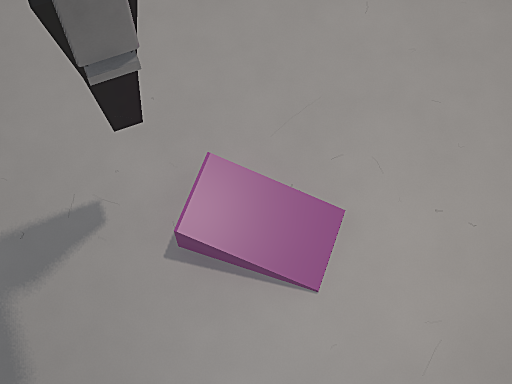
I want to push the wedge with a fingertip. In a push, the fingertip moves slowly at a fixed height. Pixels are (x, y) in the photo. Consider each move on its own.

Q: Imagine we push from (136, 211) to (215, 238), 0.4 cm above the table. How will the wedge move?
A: It slides, and turns counterclockwise by about 25° (seen from above).

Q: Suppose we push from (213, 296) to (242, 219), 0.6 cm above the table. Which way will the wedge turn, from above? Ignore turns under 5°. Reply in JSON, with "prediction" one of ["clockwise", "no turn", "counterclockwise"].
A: {"prediction": "no turn"}

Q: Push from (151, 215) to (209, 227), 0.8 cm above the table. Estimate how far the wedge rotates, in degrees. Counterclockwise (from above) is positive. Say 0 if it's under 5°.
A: 14
